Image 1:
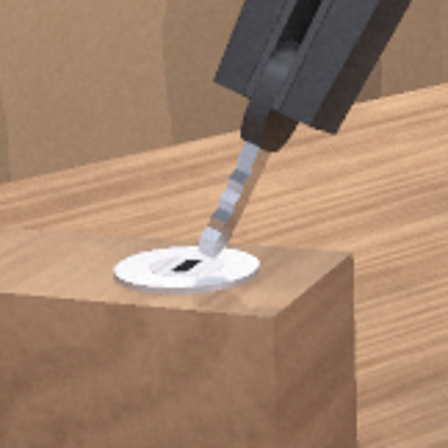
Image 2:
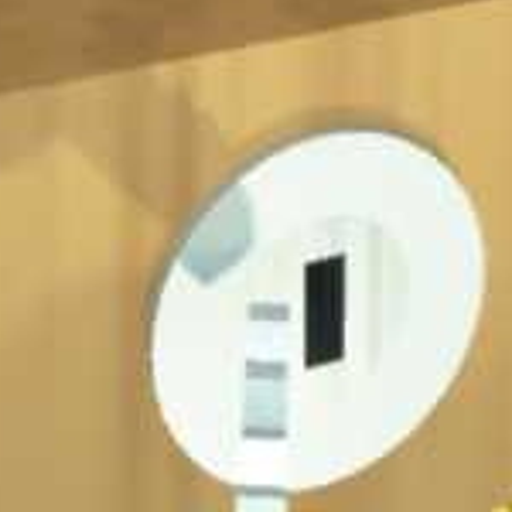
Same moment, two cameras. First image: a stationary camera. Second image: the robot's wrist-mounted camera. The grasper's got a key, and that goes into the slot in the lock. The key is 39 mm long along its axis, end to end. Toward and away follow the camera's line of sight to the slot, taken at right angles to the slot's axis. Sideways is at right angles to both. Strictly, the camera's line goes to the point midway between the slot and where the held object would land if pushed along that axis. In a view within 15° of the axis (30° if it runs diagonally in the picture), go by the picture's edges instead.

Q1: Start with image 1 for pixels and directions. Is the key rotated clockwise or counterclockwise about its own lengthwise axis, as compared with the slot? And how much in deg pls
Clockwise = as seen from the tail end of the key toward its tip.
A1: counterclockwise, 1°

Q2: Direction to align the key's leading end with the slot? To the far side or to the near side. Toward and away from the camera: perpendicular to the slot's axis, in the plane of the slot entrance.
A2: far side

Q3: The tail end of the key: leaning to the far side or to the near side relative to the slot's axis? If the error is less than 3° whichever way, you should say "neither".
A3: far side

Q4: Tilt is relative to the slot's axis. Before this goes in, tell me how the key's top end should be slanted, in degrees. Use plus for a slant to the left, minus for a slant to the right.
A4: +28°

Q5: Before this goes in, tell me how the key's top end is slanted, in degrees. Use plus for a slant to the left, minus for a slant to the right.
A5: -28°
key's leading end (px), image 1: (206, 255)
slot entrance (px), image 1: (186, 266)
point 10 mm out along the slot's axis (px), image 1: (183, 210)
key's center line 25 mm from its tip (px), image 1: (270, 121)
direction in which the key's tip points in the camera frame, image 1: [-0.41, 0.90, 0.17]
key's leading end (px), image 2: (269, 314)
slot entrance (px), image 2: (324, 311)
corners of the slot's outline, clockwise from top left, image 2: (304, 262), (345, 252), (345, 359), (303, 370)
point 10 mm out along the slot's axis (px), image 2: (385, 410)
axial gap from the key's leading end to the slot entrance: 0.33 cm
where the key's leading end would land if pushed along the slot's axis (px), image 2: (252, 284)
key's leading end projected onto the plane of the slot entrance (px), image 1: (207, 273)

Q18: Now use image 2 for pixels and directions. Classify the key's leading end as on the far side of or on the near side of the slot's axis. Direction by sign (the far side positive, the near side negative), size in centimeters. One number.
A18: -0.54

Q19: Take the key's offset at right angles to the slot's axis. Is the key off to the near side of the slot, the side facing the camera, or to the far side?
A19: near
